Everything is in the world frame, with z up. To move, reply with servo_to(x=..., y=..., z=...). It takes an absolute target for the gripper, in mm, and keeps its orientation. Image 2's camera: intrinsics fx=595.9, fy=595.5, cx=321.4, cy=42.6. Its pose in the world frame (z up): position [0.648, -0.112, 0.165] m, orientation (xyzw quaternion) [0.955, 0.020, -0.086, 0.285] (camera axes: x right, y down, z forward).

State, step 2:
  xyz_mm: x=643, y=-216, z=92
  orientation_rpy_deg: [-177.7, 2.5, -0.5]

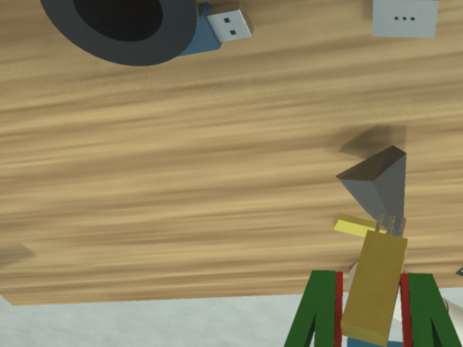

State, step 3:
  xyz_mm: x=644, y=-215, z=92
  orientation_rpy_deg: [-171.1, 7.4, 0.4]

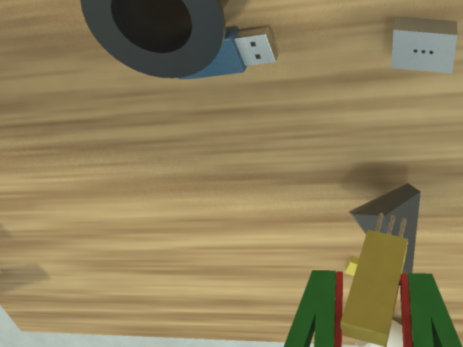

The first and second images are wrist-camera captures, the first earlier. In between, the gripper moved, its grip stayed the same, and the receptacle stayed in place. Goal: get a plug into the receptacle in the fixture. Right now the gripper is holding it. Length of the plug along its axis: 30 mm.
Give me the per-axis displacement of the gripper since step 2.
x=1, y=1, z=0
